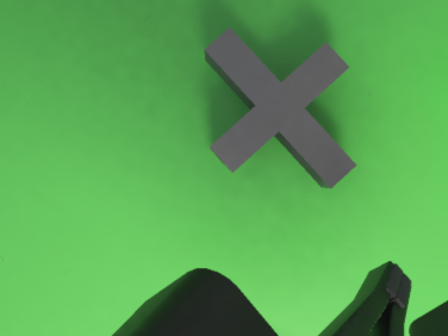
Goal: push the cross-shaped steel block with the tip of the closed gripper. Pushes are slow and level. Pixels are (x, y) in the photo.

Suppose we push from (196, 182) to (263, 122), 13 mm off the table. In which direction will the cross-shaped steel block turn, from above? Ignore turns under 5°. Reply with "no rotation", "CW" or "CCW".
no rotation
